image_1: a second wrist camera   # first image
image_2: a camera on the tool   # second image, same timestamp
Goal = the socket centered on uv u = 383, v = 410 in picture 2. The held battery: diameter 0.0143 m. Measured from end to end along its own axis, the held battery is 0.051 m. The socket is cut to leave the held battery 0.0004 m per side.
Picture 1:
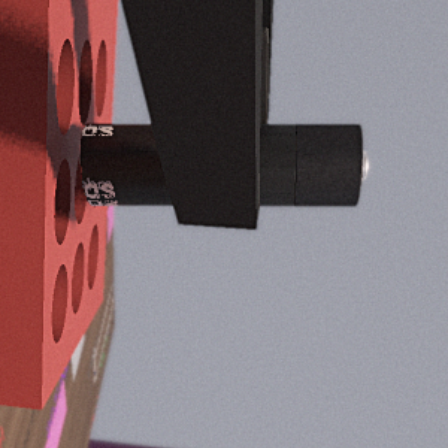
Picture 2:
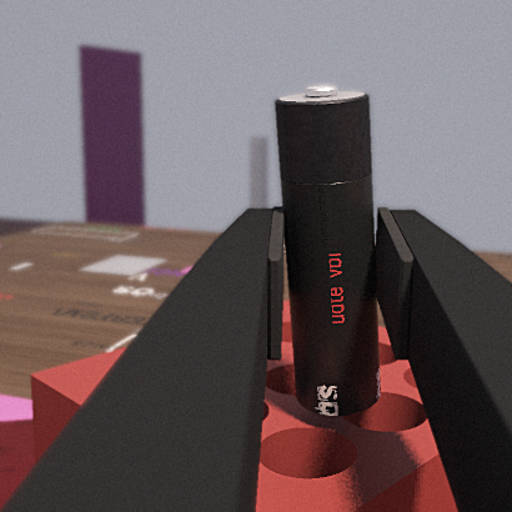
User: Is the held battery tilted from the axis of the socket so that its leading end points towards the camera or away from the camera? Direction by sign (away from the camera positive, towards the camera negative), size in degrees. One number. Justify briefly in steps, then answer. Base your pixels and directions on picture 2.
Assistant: If it were straight, the held battery would be seen about 66° from end-on
It's seen about 59° from end-on
Its tail end leans 66 - 59 = 7° towards the camera, so its leading end points away from the camera
Final answer: +7

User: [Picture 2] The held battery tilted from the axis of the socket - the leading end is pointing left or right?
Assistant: Right

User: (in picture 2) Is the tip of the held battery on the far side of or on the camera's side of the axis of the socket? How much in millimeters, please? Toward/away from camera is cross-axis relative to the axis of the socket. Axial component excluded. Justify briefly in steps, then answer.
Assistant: Picture 2: leading end at (338, 394), socket at (383, 410)
Picture 1: leading end at (87, 165), socket at (62, 202)
Let g be the gap along the axis, d the offset away from picture 2's camera, and s the offset to the right in picture 2
s ≈ -7.6 mm
In picture 2 it looks 2.2 mm out along the axis: 0.91 g + 0.42 d + 0.01 s = 2.2
In picture 1 it looks -7.1 mm across the axis (down is positive): 0.66 d + 0.76 s = -7.1
Solving: g = 3.4 mm, d = -2.0 mm
Final answer: Camera's side, 2.0 mm
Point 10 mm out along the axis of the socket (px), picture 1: (117, 209)
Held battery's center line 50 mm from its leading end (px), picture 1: (359, 166)
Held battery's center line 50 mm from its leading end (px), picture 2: (321, 96)
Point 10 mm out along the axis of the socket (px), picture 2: (384, 354)
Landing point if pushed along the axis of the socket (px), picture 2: (338, 413)
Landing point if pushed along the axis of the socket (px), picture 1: (69, 162)

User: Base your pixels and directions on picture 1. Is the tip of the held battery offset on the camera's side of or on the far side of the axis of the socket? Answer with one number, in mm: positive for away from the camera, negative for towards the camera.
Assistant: +3.6

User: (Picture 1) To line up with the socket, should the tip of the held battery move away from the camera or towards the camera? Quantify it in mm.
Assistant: Towards, 3.6 mm

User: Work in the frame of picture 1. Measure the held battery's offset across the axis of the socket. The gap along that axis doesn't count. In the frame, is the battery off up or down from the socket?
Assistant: up

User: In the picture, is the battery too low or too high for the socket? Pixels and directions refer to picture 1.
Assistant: It's too high in the picture.
